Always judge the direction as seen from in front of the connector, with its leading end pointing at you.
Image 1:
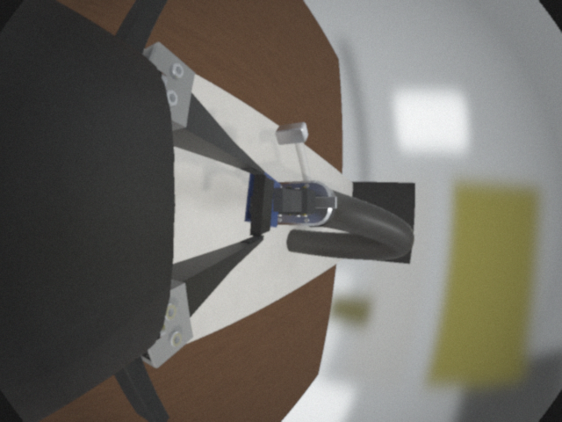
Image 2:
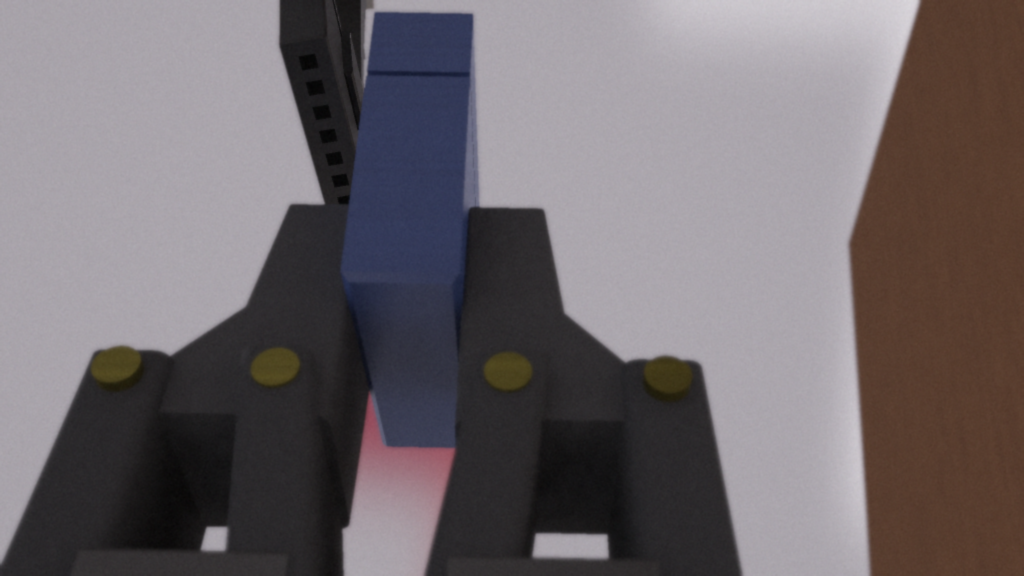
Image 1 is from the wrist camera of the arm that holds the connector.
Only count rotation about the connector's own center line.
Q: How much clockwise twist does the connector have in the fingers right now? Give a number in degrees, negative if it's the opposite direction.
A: -5
